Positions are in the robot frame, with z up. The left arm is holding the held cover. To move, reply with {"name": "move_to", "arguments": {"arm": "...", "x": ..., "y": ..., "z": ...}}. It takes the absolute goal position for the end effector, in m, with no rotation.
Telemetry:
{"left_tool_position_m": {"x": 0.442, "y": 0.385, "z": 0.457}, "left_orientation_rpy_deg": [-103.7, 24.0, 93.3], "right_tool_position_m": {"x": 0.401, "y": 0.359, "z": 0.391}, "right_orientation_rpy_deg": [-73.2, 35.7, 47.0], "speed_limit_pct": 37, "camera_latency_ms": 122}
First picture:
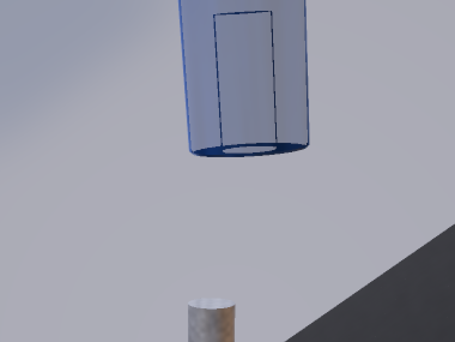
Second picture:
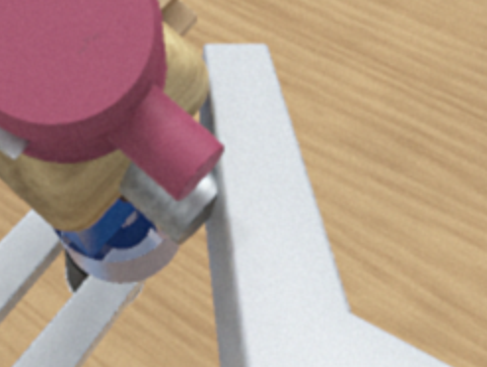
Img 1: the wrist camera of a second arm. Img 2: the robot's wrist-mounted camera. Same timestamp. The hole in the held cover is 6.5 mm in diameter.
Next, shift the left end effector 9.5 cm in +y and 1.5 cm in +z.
{"name": "move_to", "arguments": {"arm": "left", "x": 0.442, "y": 0.480, "z": 0.472}}
